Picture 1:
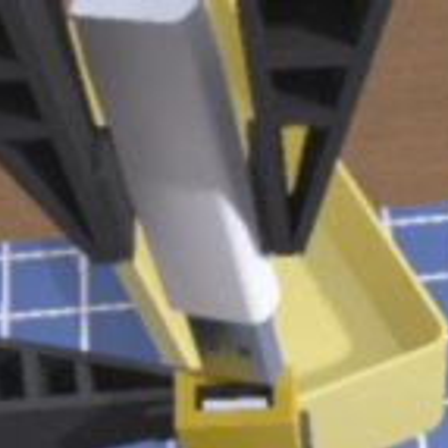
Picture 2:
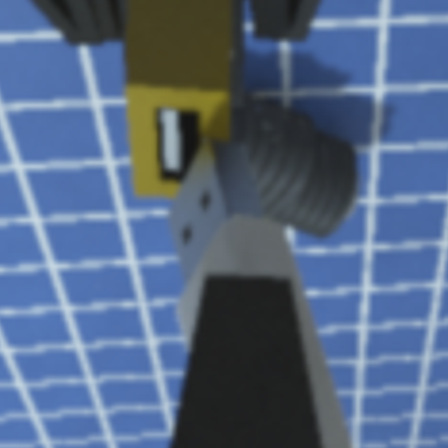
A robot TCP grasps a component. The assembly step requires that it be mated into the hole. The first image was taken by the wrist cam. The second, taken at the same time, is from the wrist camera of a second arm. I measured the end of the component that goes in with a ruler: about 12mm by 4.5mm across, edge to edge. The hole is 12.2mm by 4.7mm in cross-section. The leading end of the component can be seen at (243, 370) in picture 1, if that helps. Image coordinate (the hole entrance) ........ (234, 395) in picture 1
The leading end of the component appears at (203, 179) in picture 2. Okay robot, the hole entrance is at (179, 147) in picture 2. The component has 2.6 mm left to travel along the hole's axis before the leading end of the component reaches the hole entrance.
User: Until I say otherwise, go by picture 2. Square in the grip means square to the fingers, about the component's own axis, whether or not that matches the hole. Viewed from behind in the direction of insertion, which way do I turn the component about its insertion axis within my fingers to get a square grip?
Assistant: Anticlockwise
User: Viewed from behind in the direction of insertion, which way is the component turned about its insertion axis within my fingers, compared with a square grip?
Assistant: Clockwise
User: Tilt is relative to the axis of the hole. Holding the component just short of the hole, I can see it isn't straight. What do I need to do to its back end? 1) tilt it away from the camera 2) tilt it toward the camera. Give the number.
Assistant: 1
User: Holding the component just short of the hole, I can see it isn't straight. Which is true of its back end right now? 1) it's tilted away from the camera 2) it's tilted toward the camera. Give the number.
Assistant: 2
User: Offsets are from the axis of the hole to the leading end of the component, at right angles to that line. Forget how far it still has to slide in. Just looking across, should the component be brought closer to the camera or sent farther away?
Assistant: closer
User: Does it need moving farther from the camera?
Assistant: No.
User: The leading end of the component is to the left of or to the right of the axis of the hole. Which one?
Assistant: right
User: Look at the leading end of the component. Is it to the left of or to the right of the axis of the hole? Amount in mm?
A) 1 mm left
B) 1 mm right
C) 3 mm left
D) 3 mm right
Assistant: D
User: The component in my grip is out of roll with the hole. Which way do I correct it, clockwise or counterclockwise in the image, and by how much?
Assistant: Counterclockwise, by 23°.
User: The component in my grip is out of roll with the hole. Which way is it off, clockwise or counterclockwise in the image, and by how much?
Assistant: Clockwise, by 23°.
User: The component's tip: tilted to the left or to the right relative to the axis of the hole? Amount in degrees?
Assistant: left, 13°
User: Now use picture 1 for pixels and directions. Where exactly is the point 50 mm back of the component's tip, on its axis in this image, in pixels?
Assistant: (138, 15)
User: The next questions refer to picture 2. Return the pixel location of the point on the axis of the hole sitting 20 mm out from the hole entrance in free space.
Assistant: (173, 310)
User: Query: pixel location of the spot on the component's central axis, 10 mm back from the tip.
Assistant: (224, 252)
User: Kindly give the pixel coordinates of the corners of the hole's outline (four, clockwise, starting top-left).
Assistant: (154, 107), (201, 110), (202, 184), (159, 181)
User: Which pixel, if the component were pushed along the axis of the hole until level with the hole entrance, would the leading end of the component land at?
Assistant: (204, 160)
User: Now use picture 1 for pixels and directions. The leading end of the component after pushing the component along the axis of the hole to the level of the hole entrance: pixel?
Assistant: (246, 380)
